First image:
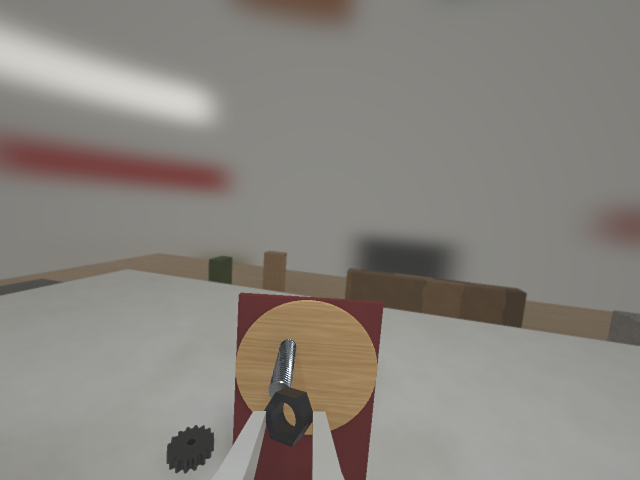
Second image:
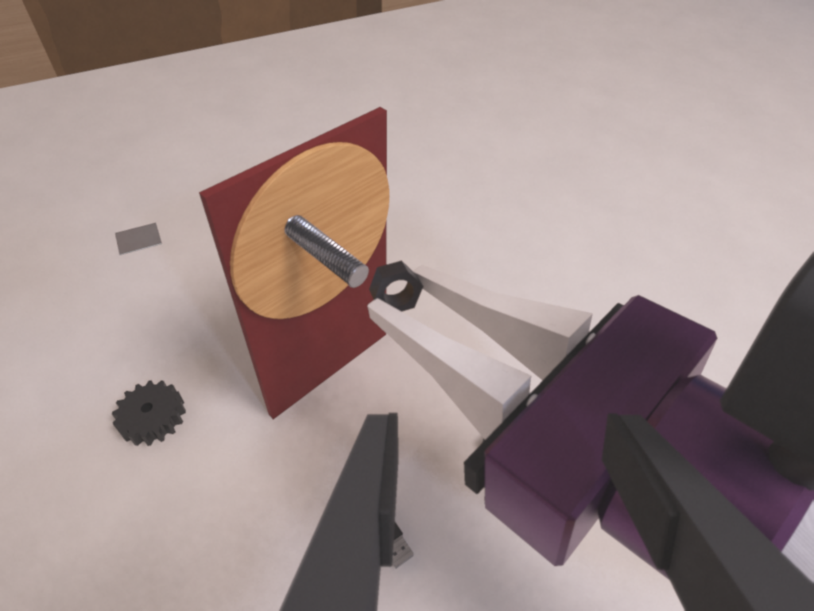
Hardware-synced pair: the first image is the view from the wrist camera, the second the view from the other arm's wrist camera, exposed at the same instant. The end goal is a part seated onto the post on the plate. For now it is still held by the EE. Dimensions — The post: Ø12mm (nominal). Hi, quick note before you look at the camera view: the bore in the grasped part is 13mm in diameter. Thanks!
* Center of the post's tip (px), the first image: (279, 391)
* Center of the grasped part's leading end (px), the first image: (294, 410)
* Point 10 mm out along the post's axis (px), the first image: (276, 405)
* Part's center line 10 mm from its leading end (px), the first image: (283, 418)
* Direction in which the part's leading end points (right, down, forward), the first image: [0.44, 0.21, 0.88]
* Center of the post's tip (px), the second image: (359, 276)
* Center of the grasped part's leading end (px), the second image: (393, 281)
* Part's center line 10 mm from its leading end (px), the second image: (398, 293)
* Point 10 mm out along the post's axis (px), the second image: (374, 288)
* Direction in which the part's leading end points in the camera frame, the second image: [-0.27, -0.53, 0.81]
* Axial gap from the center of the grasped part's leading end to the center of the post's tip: 12.1 mm
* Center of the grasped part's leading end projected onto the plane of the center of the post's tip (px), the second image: (374, 267)
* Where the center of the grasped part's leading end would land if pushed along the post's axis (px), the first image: (296, 393)
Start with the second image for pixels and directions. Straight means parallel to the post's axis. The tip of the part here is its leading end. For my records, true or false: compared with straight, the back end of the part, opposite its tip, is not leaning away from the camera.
True
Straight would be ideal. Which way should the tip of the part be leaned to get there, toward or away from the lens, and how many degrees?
Toward the lens, 30°
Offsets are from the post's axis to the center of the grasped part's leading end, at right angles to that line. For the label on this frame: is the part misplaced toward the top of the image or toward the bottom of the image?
Top
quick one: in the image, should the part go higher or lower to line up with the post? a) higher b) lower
b
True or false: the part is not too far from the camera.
False
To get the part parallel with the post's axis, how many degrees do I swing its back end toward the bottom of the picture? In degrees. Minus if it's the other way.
-15
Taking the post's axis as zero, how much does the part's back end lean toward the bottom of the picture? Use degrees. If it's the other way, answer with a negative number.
15
